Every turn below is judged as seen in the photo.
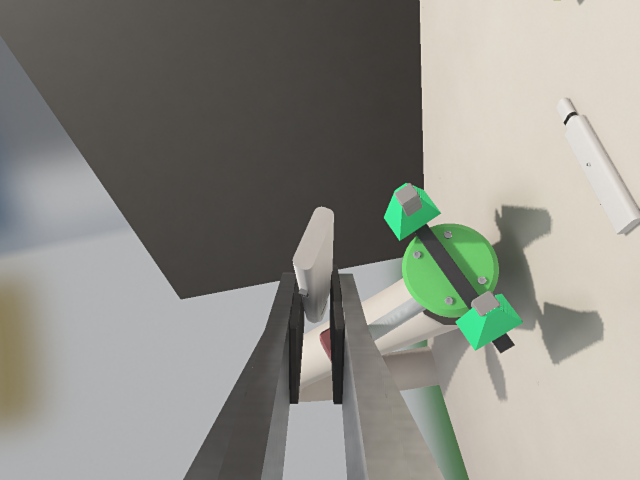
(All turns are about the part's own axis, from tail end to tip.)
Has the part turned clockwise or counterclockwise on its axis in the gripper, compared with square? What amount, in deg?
Clockwise, 21 deg
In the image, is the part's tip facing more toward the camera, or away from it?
Away
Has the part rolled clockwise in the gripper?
Yes
